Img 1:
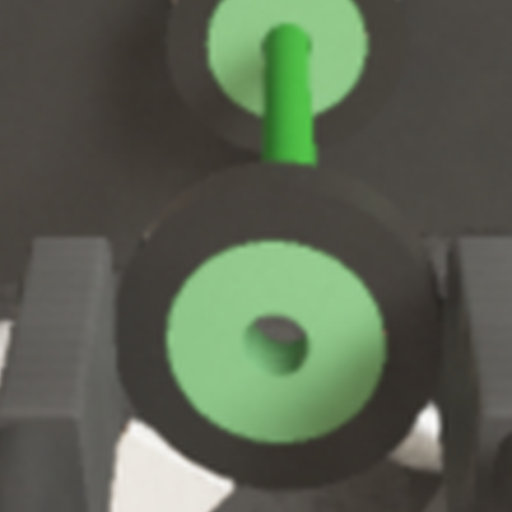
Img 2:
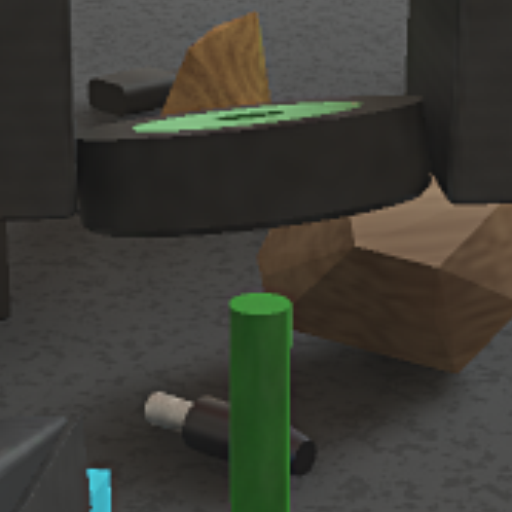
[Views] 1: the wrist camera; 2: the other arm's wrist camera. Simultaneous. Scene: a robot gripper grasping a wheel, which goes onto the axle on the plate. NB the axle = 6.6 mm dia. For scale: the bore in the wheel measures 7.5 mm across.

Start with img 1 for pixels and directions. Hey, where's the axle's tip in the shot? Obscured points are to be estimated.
(288, 220)

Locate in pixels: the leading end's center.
(283, 311)

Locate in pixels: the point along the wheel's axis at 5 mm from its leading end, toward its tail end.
(279, 328)

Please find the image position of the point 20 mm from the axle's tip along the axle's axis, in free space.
(289, 315)

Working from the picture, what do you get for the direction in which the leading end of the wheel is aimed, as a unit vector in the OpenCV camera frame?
[0.10, -0.42, 0.90]

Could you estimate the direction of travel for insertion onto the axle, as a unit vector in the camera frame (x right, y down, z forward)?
[0.00, -0.59, 0.80]

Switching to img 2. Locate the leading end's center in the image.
(259, 208)

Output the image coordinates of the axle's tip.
(260, 303)

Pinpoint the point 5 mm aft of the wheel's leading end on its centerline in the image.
(253, 160)

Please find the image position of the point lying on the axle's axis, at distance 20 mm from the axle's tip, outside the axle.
(259, 124)

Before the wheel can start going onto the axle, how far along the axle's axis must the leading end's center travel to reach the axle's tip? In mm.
12.3 mm

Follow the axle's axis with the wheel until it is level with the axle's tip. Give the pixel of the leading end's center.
(260, 319)

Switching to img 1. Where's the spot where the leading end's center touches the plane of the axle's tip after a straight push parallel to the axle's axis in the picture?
(283, 254)

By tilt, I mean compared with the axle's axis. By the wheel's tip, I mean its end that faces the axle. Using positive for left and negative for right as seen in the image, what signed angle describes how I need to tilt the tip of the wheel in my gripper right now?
5°

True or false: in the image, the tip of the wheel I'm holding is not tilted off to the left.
True

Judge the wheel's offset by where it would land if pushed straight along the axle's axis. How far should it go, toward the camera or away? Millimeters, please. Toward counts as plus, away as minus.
+4.7 mm

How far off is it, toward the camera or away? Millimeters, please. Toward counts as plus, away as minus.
-4.7 mm

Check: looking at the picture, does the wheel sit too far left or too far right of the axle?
Too far left

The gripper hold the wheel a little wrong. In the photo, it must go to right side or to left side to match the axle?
Right side

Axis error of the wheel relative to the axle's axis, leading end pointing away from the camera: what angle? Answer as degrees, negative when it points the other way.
12

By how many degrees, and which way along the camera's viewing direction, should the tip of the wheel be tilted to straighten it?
12° toward the camera

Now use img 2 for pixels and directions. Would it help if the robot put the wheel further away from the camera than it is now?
Yes
